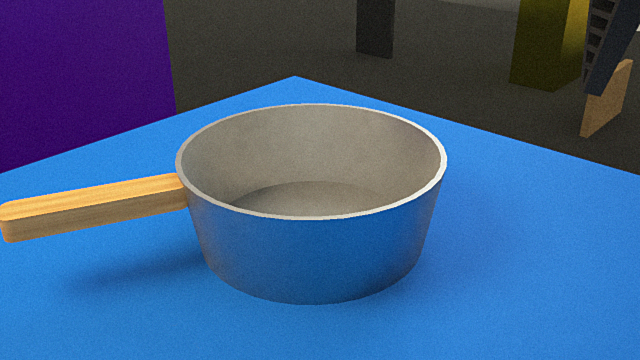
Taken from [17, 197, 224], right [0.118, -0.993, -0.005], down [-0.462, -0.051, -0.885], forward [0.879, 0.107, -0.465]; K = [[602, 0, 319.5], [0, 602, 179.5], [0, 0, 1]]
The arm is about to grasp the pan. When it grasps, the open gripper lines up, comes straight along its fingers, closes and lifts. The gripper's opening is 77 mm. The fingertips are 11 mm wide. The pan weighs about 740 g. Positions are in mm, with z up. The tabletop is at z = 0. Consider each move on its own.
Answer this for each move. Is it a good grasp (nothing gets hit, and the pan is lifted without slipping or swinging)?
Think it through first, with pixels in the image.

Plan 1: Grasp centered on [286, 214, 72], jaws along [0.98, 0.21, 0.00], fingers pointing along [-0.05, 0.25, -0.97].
Open fingertips: [340, 165] and [360, 240]
Their height above the table: 72 mm
Way in: clear.
Between the pads: nothing. They close 7 mm short of it.
Answer: No

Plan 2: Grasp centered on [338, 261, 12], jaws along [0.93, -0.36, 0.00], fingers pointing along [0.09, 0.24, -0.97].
Open fingertips: [247, 268] and [309, 209]
Their height above the table: 12 mm
Way in: a finger hits the pan at [260, 211].
Answer: No
